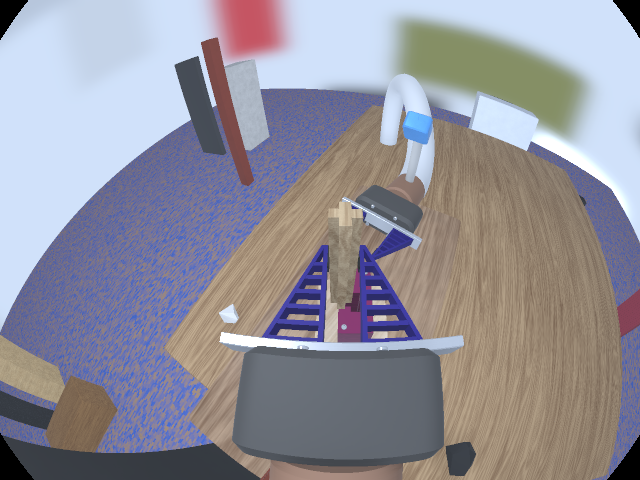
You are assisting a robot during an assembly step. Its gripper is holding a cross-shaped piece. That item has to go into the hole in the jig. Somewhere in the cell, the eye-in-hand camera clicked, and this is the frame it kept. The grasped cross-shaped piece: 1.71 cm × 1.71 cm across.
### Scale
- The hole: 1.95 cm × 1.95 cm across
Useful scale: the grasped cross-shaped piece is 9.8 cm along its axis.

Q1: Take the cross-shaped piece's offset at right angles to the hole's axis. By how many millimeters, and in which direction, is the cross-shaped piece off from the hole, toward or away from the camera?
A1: 10 mm toward the camera
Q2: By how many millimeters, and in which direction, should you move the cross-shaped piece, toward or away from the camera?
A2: 10 mm away from the camera
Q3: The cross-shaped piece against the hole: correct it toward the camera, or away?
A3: away
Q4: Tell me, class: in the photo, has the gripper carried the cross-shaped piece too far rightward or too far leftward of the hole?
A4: It has carried it too far leftward.
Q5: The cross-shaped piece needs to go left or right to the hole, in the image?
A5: Right
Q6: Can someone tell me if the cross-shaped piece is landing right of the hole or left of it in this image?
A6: It's landing left of it.
